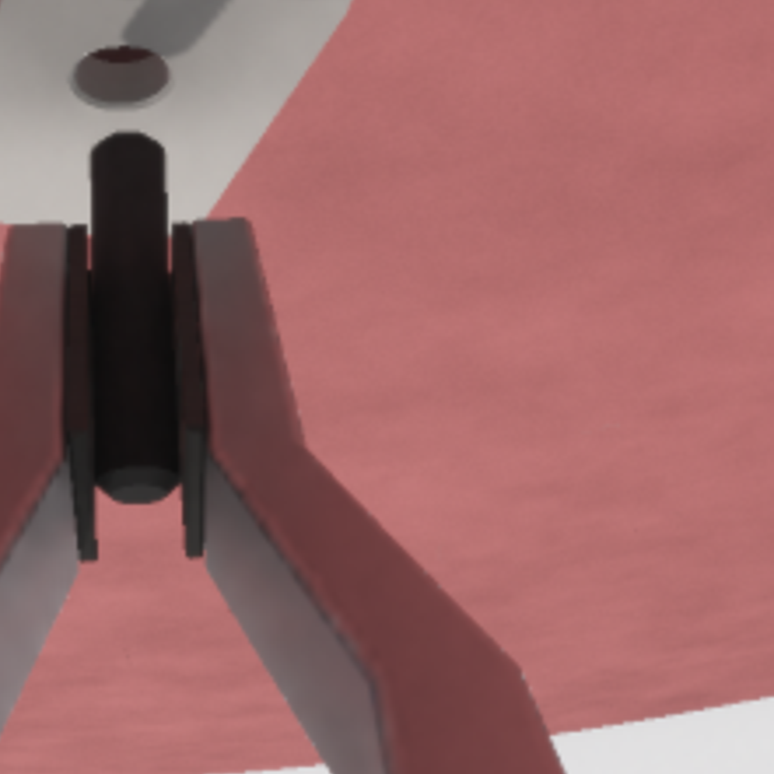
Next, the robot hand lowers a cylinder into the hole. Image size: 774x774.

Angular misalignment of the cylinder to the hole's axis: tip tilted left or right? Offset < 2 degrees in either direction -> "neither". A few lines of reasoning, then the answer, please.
Tip at [127, 145]
30 mm back along its center line: [135, 407]
If it were straight, that would be at [135, 407]
The difference has a component of 0.2 px right
At about 10.55 px/mm, that's 0.2 / 10.55 = 0.0 mm
Its back end leans asin(0.0 / 30) = 0° that way
Answer: neither
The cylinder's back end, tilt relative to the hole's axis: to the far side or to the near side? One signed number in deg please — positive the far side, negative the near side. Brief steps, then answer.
If it were straight, the cylinder would be seen about 56° from end-on
It's seen about 56° from end-on
Its back end leans 56 - 56 = 0°
Answer: 0
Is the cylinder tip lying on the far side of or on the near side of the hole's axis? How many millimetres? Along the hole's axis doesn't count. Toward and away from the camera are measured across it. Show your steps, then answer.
Tip at [127, 145], hole at [122, 79]
Gap along the axis ≈ 8.7 mm
Pushed straight in, it lands at [126, 79]
Its miss has a component of 0.1 px to the far side
Scale that way ≈ 5.52 px/mm
Offset = 0.1 / 5.52 = 0.0 mm
Answer: 0.0 mm
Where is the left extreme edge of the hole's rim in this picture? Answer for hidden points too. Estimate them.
[74, 80]
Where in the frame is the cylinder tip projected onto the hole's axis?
[123, 145]
